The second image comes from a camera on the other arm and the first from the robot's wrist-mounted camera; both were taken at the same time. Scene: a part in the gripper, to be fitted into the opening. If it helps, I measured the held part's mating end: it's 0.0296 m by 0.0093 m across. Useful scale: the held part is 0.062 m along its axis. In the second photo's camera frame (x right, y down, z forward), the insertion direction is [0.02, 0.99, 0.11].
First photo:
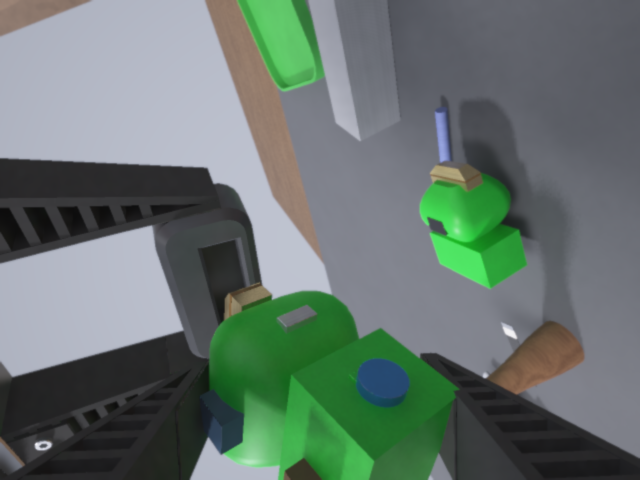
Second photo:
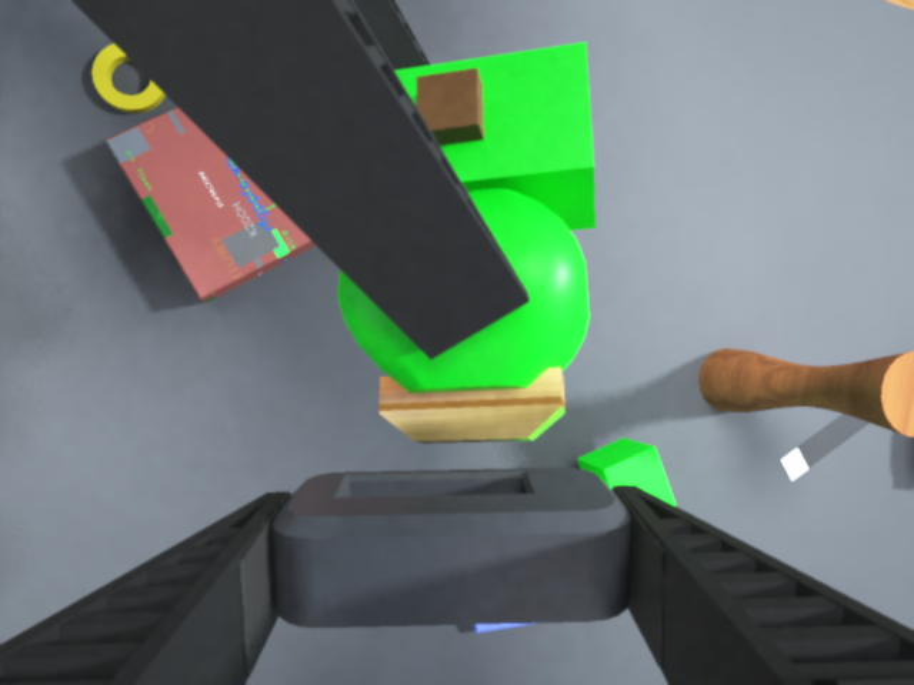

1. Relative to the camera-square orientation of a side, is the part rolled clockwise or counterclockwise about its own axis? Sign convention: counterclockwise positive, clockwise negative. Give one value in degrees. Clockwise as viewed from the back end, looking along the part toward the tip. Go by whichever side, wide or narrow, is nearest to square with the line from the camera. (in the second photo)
-11
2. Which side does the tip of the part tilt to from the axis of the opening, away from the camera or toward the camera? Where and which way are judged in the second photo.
Toward
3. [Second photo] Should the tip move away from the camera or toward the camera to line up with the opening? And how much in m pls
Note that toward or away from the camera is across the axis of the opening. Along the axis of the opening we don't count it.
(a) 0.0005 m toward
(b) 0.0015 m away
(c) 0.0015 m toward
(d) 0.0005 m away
b
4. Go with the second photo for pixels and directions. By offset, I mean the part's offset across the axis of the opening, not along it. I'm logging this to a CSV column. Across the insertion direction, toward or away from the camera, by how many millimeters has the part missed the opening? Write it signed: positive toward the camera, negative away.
1.5
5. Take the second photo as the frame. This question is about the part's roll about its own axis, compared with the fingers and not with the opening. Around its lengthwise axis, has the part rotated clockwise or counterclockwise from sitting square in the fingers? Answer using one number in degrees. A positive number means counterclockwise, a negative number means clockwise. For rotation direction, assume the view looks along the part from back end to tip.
-10
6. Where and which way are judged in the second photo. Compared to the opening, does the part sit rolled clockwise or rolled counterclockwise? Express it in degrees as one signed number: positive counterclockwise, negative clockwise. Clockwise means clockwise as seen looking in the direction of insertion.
-13
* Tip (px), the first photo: [233, 321]
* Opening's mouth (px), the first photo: [229, 286]
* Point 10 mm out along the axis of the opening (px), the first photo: [237, 309]
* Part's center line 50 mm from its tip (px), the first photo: [355, 452]
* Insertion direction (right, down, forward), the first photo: [-0.35, -0.56, 0.75]
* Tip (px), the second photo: [473, 440]
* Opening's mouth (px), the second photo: [435, 483]
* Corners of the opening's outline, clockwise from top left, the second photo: [349, 476], [521, 472], [528, 491], [340, 495]
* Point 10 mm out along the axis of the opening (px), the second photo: [434, 425]
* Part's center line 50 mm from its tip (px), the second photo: [468, 162]
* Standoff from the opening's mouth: 0.0076 m
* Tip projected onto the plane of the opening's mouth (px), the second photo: [474, 485]
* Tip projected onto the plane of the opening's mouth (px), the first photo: [228, 303]
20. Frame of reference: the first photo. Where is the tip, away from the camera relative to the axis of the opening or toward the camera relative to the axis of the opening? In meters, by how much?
Away, 0.0065 m
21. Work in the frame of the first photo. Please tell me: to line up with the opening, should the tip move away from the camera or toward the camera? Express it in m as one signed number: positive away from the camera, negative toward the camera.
-0.0065
